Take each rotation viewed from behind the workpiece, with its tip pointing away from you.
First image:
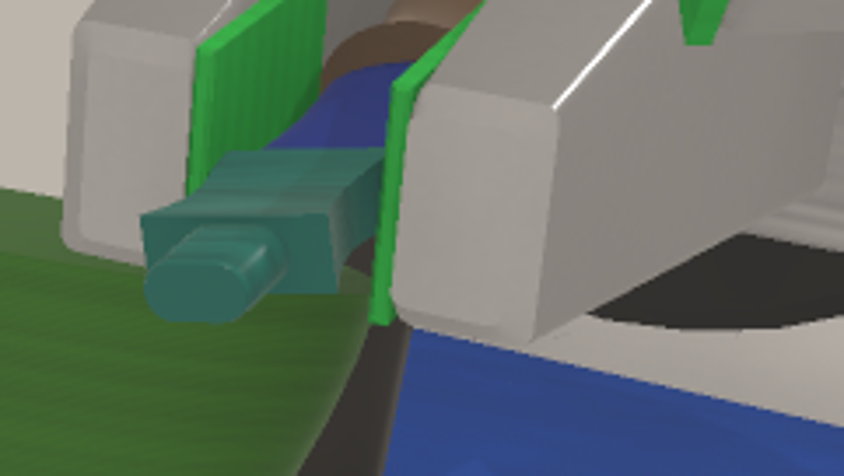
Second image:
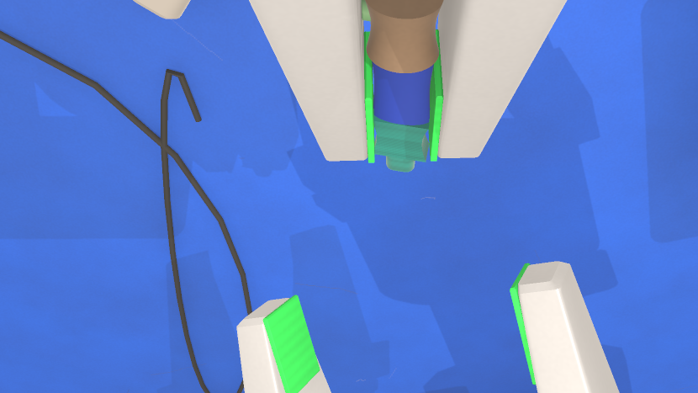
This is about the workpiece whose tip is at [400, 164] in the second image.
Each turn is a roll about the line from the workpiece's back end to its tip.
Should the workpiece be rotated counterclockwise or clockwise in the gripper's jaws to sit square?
counterclockwise
